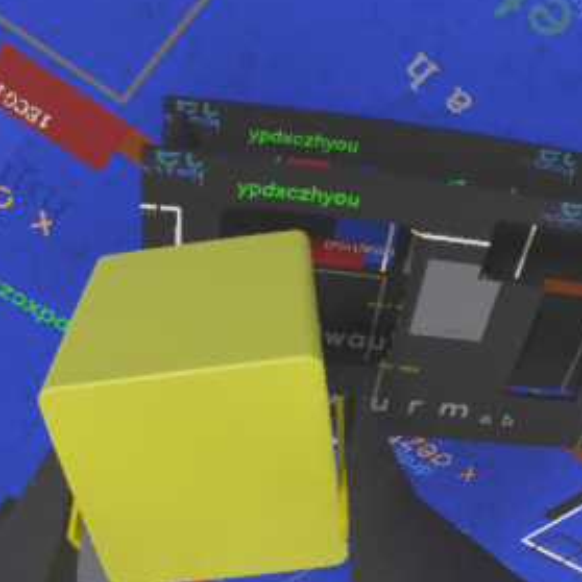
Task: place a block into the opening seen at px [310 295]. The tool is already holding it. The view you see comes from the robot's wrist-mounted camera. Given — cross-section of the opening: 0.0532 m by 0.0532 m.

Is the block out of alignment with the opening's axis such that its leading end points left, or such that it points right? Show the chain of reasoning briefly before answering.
Leading end at [216, 336]
50 mm back along its center line: [202, 484]
If it were straight, that would be at [189, 527]
The difference has a component of 13.4 px right
At about 5.68 px/mm, that's 13.4 / 5.68 = 2.4 mm
Its rear end leans asin(2.4 / 50) = 3° that way, so its leading end points left
=> Left
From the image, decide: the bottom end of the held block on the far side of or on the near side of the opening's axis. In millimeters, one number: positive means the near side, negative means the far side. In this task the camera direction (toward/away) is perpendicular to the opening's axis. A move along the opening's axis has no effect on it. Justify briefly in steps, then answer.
Leading end at [216, 336], opening at [310, 295]
Gap along the axis ≈ 42.1 mm
Pushed straight in, it lands at [235, 227]
Its miss has a component of 61.0 px to the near side
Scale that way ≈ 2.91 px/mm
Offset = 61.0 / 2.91 = 21.0 mm
=> 21.0
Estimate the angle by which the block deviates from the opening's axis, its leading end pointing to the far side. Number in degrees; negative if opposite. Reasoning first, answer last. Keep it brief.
If it were straight, the block would be seen about 44° from end-on
It's seen about 30° from end-on
Its rear end leans 44 - 30 = 14° to the near side, so its leading end points to the far side
=> 14
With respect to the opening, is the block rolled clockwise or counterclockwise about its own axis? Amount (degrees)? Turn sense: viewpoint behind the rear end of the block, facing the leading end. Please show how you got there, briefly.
Across its leading end, its midline runs from [119, 348] to [316, 324]
Matched to the opening, that would run from [117, 330] to [316, 343]
So it's rolled about 12° counterclockwise
=> 12° counterclockwise
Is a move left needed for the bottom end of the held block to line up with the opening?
No
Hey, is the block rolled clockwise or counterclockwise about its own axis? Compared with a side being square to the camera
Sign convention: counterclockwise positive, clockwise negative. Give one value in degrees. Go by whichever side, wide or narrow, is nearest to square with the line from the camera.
15
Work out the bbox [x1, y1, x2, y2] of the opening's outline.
[213, 207, 422, 370]
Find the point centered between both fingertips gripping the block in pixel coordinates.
[214, 409]
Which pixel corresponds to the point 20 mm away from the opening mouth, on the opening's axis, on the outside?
[308, 344]
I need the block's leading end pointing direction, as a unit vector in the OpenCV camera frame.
[-0.16, -0.53, 0.83]
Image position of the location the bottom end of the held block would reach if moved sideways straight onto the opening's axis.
[305, 407]
